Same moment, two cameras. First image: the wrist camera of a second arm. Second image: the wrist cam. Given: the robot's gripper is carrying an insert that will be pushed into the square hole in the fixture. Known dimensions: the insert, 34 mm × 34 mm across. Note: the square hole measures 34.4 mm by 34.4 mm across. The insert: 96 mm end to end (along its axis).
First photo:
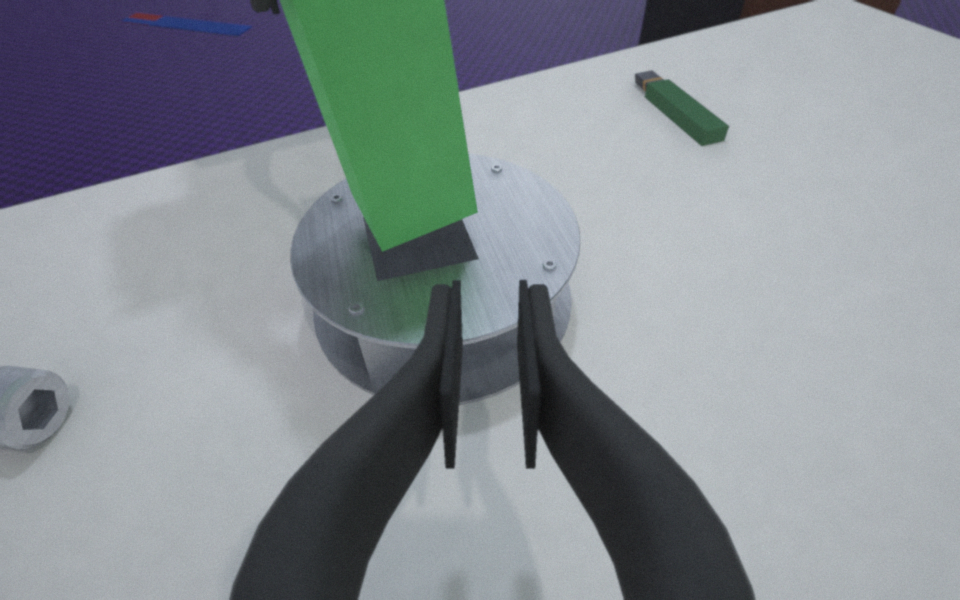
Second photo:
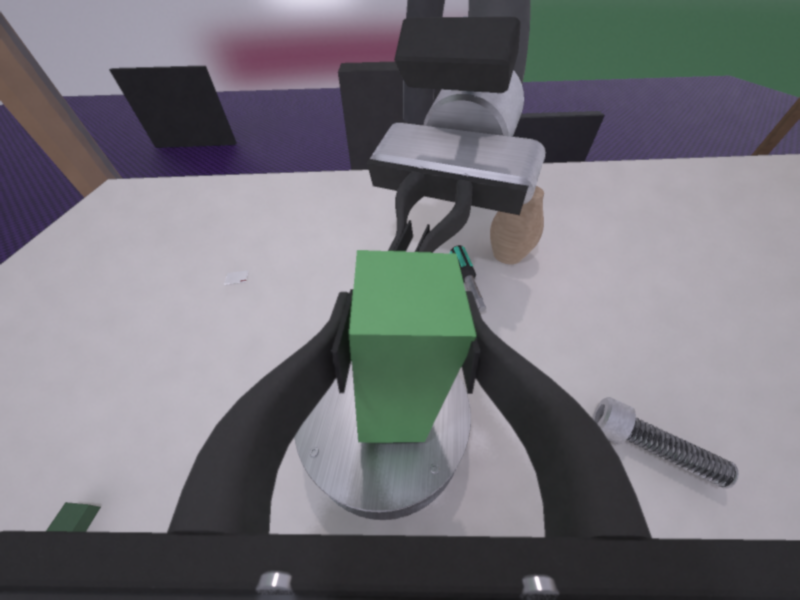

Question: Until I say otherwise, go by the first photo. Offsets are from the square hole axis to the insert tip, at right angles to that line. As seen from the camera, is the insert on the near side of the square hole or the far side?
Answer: far
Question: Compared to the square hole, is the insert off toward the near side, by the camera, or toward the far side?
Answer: Toward the far side, 6.5 mm.
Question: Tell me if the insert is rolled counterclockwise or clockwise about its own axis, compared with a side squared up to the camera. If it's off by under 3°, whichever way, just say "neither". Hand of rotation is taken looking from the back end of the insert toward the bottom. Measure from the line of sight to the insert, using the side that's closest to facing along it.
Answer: counterclockwise
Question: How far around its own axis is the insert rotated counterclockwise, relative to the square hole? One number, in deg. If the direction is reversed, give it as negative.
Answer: 9
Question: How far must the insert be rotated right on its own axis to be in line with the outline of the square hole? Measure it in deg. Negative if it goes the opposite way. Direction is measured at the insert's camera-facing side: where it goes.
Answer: -9
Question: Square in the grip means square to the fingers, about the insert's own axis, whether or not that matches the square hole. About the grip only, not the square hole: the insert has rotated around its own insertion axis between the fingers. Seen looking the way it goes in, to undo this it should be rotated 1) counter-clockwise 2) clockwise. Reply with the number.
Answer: 2
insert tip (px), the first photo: (412, 203)
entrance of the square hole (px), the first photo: (418, 237)
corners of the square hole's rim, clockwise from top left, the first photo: (362, 217), (454, 199), (479, 259), (377, 281)
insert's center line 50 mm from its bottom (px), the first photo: (373, 61)
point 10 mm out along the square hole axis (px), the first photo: (415, 214)
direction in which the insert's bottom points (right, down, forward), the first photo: [0.12, 0.65, 0.75]
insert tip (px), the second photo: (391, 408)
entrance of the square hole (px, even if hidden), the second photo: (394, 404)
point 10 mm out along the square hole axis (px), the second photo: (393, 397)
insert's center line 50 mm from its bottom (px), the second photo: (398, 363)
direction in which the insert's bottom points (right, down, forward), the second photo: [-0.08, 0.65, 0.75]
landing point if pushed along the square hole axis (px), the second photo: (391, 415)
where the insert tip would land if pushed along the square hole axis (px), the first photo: (416, 225)
